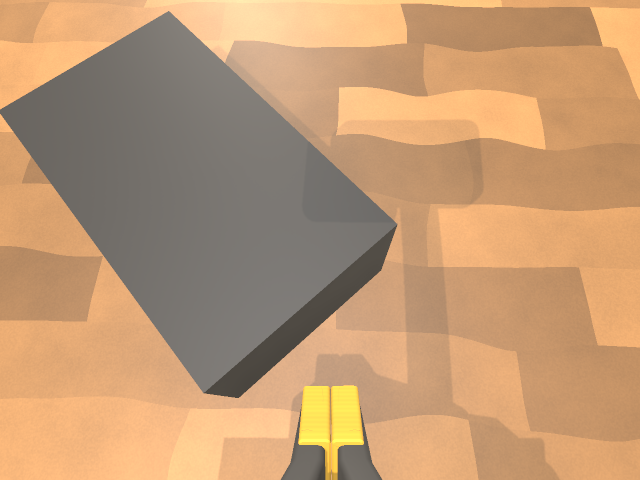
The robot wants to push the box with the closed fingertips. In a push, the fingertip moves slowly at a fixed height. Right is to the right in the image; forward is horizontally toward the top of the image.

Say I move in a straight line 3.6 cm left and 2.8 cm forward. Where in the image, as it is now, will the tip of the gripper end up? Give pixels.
(231, 335)

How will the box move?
It slides, and turns clockwise by about 10° (seen from above).
